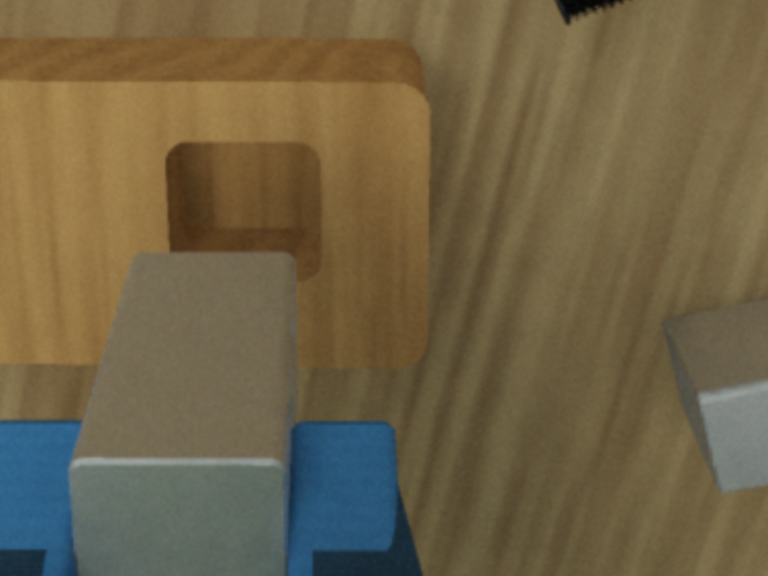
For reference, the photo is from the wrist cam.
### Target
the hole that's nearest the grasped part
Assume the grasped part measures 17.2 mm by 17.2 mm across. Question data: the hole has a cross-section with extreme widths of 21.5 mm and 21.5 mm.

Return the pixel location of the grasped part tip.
[215, 322]
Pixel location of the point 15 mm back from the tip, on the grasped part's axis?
[198, 434]
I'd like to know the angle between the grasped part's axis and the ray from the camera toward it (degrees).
38
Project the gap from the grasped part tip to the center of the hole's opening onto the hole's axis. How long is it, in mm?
32 mm
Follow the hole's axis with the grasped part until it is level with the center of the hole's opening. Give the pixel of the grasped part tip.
[246, 164]
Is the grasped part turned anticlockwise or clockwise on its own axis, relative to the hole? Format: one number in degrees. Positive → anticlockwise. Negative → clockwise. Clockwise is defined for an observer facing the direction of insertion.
0
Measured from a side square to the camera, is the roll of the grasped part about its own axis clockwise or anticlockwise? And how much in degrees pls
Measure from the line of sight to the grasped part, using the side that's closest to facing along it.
9 deg anticlockwise
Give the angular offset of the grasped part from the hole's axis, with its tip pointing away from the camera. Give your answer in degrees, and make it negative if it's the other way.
0
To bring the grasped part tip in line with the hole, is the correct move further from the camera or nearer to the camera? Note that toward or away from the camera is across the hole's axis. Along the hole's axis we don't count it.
further
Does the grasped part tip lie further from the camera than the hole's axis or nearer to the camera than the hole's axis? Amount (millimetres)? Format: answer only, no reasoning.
7 mm nearer
